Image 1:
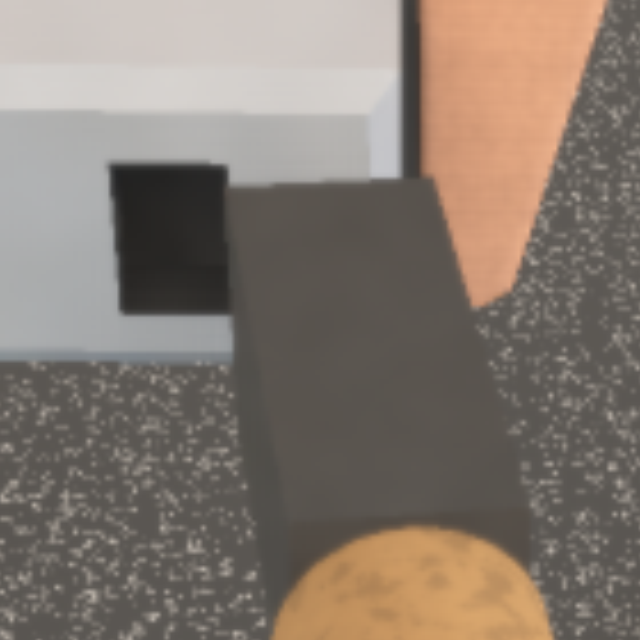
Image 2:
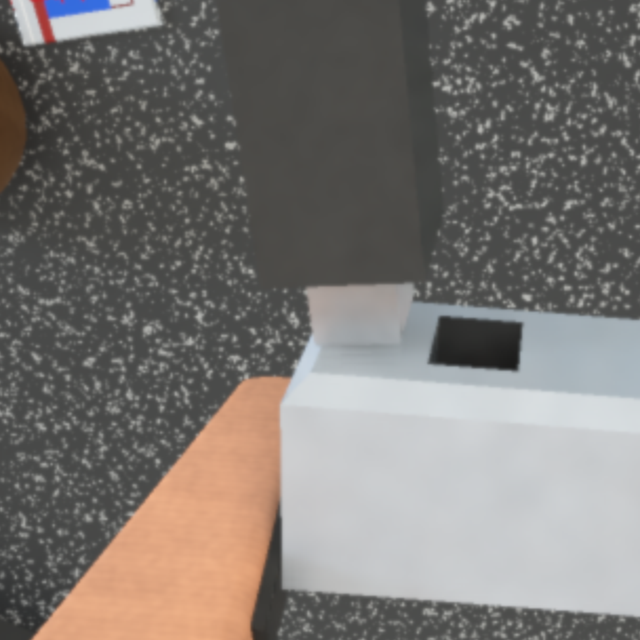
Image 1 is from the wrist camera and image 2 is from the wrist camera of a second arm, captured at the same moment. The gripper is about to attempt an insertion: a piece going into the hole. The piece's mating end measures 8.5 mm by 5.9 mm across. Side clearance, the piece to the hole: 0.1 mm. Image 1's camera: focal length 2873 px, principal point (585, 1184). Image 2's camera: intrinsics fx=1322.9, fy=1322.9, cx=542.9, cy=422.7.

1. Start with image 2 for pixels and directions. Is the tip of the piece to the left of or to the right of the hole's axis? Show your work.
Leading end at (366, 322), hole at (477, 342)
Gap along the axis ≈ 0.7 mm
Pushed straight in, it lands at (366, 331)
Its miss has a component of 111.0 px to the left
Scale that way ≈ 14.27 px/mm
Offset = 111.0 / 14.27 = 7.8 mm
Answer: Left
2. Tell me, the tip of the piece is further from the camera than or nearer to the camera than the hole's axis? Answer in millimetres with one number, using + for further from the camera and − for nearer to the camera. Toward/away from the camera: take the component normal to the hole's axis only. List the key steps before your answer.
Image 2: leading end at (366, 322), hole at (477, 342)
Image 1: leading end at (321, 256), hole at (172, 240)
Let g be the gap along the axis, d the offset away from image 2's camera, and s the offset to the right in image 2
s ≈ -7.8 mm
In image 2 it looks 0.9 mm out along the axis: 0.92 g + 0.4 d + 0.02 s = 0.9
In image 1 it looks -0.3 mm out along the axis: 0.48 g + 0.85 d + 0.2 s = -0.3
Solving: g = 0.7 mm, d = 1.1 mm
Answer: 1.1
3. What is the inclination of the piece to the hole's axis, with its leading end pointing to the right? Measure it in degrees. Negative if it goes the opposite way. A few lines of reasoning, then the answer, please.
Leading end at (366, 322)
10 mm back along its center line: (350, 183)
If it were straight, that would be at (369, 183)
The difference has a component of 18.9 px to the left
At about 15.1 px/mm, that's 18.9 / 15.1 = 1.3 mm
Its rear end leans asin(1.3 / 10) = 7° that way, so its leading end points to the right
Answer: 7
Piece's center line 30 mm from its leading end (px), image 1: (394, 577)
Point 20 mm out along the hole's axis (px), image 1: (153, 447)
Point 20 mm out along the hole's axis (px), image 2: (494, 53)
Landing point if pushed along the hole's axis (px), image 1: (321, 250)
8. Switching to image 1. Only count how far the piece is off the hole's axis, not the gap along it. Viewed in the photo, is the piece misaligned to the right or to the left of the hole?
Right
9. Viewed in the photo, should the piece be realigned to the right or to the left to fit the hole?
Left
